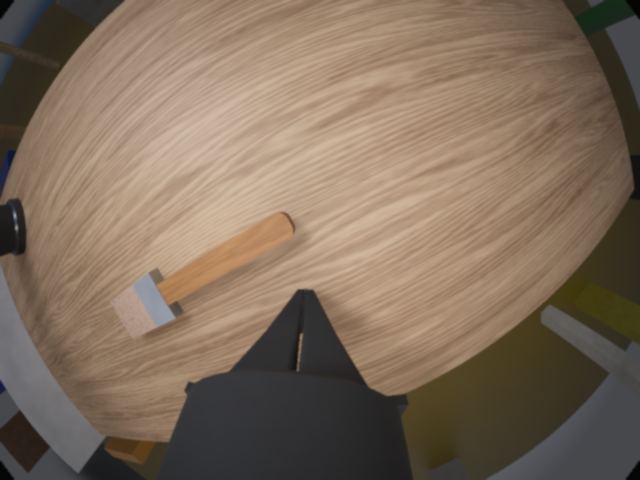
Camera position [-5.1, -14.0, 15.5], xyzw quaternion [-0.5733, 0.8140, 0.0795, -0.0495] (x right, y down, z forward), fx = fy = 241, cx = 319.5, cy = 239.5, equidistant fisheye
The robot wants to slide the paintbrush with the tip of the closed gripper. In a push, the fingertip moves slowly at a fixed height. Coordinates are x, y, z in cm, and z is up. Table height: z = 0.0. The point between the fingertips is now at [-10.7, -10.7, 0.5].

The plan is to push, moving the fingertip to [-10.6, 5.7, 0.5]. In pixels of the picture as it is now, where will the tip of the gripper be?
[143, 334]

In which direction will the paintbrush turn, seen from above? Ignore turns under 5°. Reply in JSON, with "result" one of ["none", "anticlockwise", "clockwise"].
{"result": "none"}
